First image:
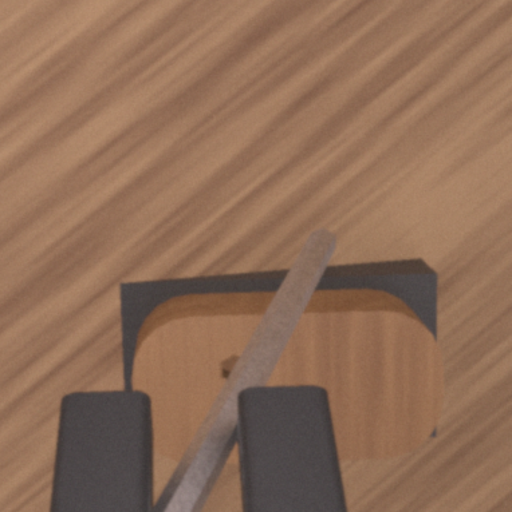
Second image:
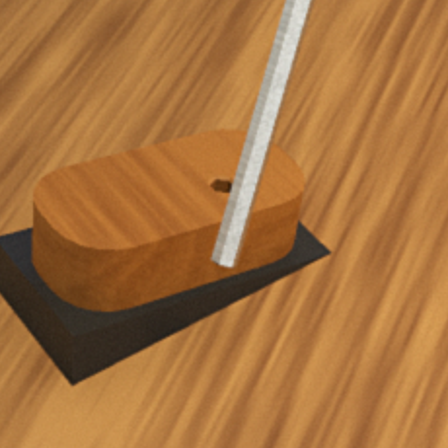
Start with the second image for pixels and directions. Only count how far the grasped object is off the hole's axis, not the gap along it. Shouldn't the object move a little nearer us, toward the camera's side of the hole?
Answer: No
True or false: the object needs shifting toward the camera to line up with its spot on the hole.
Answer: False
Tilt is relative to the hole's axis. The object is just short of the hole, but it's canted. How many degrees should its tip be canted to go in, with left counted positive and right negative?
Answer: -8°
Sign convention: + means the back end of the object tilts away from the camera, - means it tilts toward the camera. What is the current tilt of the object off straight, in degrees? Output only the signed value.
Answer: +25
